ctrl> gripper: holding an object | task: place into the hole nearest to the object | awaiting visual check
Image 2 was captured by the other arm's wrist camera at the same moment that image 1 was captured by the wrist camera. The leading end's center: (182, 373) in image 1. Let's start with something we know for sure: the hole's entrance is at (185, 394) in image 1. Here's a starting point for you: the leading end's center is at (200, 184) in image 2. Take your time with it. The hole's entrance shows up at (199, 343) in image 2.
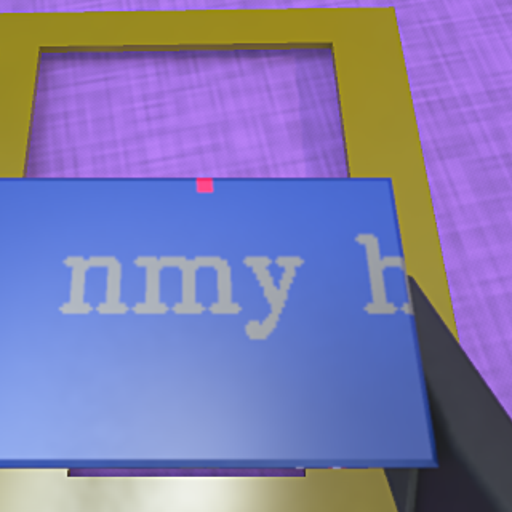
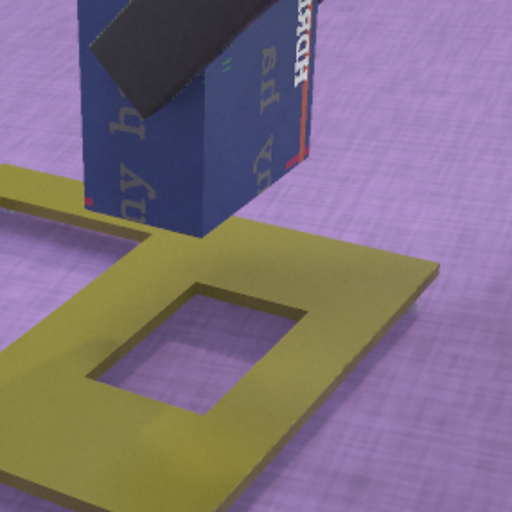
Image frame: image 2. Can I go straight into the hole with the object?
Yes. It's lined up and straight, so push it straight in.
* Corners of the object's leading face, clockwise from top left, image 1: (56, 292), (309, 292), (325, 464), (40, 464)
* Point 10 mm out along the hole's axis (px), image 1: (184, 389)
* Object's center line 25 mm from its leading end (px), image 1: (182, 352)
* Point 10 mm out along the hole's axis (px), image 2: (199, 306)
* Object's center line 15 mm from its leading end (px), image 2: (201, 119)
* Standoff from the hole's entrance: 41 mm
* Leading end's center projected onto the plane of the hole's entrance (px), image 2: (201, 342)
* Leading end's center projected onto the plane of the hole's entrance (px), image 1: (187, 396)
